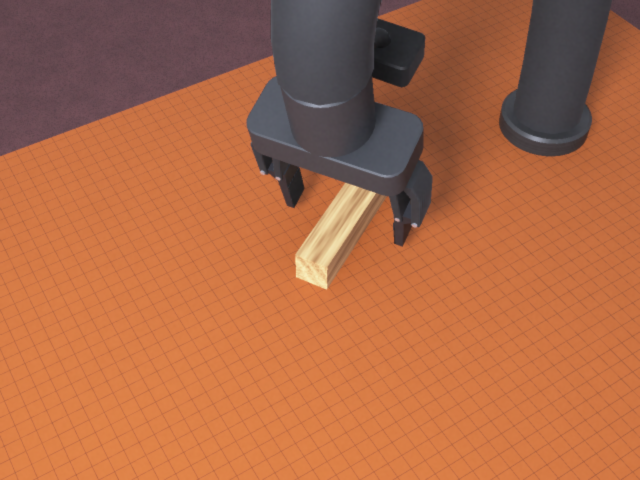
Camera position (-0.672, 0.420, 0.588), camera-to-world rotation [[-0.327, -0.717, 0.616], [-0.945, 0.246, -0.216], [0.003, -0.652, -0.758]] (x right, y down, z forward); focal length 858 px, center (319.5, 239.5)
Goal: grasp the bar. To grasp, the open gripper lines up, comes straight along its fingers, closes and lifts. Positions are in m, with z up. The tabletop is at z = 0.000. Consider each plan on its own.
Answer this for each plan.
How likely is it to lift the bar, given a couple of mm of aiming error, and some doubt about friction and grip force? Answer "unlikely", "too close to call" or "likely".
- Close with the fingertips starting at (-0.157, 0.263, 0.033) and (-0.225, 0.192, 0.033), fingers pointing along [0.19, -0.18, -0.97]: too close to call
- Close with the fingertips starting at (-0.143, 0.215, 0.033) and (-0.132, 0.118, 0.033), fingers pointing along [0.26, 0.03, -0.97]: unlikely
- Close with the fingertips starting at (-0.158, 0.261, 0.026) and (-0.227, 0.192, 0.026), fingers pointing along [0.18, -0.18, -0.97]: likely
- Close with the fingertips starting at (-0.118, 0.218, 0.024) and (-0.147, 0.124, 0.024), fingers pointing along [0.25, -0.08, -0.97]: unlikely
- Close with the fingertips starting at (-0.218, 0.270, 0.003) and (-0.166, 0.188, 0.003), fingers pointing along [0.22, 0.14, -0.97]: unlikely
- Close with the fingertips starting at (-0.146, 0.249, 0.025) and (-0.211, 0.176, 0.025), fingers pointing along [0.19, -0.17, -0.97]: likely
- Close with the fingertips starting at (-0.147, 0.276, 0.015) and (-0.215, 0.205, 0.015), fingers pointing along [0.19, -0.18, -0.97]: likely
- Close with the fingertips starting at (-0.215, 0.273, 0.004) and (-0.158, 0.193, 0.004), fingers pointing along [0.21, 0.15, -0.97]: unlikely
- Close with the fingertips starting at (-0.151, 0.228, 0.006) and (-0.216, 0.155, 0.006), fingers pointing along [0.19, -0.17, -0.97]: likely
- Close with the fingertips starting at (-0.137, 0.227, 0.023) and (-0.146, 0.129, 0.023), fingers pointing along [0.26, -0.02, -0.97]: unlikely
